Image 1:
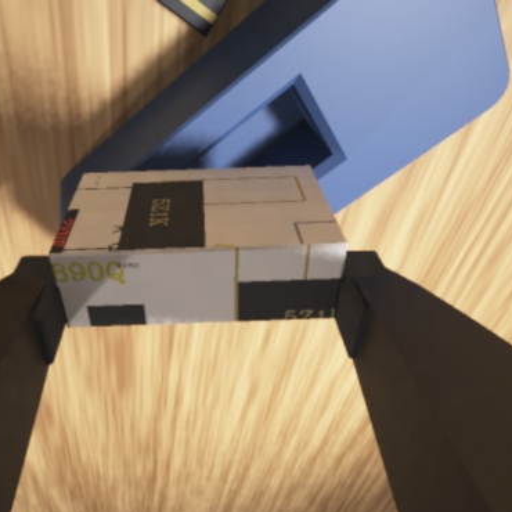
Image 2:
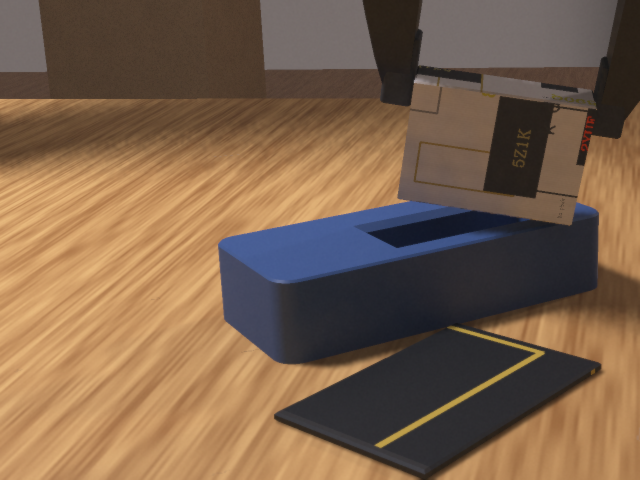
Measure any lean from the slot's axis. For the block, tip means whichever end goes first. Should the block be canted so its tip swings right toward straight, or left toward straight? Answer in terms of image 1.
Left

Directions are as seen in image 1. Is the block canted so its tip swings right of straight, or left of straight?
Right

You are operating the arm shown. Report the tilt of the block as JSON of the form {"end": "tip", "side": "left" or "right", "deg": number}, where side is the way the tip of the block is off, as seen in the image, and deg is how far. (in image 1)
{"end": "tip", "side": "right", "deg": 7}

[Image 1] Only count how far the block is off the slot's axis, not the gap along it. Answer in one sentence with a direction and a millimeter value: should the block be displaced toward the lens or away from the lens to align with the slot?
It should be displaced 5 mm away from the lens.

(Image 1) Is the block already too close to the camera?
Yes

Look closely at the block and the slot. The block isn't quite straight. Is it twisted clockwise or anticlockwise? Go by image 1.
clockwise

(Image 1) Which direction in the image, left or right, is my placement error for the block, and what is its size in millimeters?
Left, 5 mm

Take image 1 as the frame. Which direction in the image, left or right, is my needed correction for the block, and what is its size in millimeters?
Right, 5 mm

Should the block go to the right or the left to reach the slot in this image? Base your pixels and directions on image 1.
The right

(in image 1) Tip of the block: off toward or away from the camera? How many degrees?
Away, 10°
